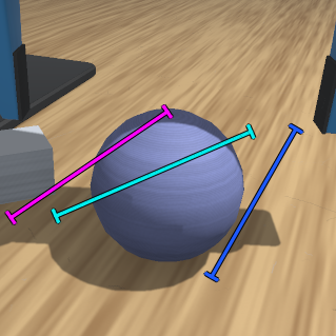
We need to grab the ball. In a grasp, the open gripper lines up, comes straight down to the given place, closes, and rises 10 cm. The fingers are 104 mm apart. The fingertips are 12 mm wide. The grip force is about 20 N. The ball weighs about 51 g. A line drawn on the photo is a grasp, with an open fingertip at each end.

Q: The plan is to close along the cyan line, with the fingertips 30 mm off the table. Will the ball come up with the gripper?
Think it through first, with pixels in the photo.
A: Open fingertips: (55, 216) and (250, 131)
Way in: clear.
The fingers overlap it by 25 mm from their tips.
Width at the pads: 54 mm
Once gripped, the pads press on it about 10° from head-on.
Weight: about 51 g
Center of mass: (166, 185), 6 mm horizontally from the middle of where it's gripped
The pads can hold that.
Answer: Yes.
